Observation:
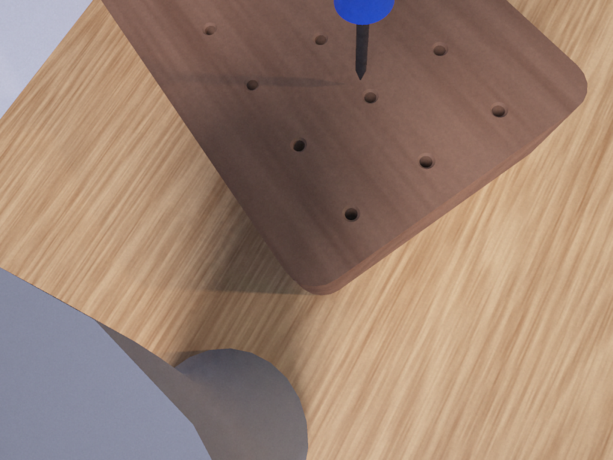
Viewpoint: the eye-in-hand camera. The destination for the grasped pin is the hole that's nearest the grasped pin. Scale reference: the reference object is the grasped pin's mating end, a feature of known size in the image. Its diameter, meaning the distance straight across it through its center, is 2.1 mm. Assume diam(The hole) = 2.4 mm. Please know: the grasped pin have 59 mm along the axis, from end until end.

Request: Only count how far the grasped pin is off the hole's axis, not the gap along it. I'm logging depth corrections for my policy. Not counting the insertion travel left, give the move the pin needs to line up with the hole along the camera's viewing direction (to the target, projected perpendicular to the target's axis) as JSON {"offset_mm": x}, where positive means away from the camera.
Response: {"offset_mm": -3}
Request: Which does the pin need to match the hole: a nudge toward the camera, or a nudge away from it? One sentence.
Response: It needs a nudge toward the camera.
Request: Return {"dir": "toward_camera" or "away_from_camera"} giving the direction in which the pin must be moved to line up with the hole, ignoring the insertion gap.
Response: {"dir": "toward_camera"}
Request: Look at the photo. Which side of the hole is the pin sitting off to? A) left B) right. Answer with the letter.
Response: A
